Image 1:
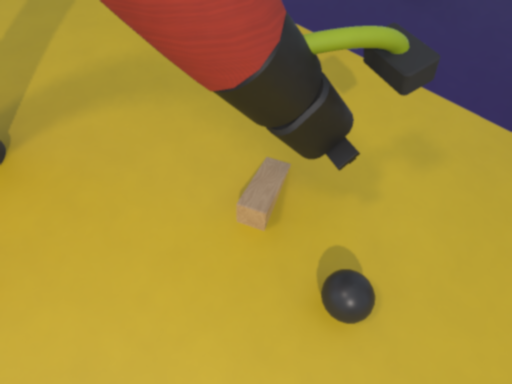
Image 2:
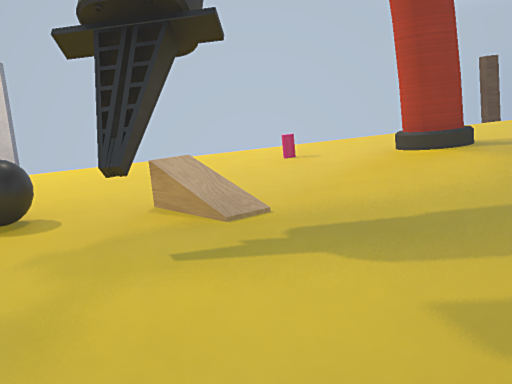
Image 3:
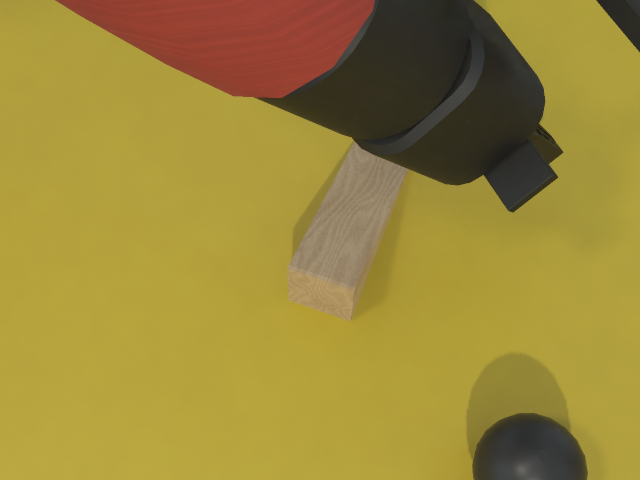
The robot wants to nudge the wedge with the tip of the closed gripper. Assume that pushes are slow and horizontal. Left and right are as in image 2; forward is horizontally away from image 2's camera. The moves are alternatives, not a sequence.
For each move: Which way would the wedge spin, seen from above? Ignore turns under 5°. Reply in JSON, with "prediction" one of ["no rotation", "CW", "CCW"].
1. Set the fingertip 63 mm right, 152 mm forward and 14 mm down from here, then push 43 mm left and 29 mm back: {"prediction": "CCW"}
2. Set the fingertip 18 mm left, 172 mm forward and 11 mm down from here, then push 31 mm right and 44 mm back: {"prediction": "no rotation"}
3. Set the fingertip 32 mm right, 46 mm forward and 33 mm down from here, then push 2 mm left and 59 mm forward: {"prediction": "CCW"}
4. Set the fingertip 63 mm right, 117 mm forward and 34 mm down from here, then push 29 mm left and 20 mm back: {"prediction": "CW"}
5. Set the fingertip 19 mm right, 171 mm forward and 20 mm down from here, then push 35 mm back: {"prediction": "no rotation"}
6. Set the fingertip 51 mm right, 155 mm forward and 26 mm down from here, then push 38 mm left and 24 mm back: {"prediction": "CCW"}
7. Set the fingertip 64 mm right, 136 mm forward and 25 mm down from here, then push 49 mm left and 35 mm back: {"prediction": "CCW"}
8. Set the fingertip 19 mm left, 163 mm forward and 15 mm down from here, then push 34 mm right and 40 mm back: {"prediction": "no rotation"}
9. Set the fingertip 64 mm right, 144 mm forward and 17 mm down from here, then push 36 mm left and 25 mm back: {"prediction": "CCW"}
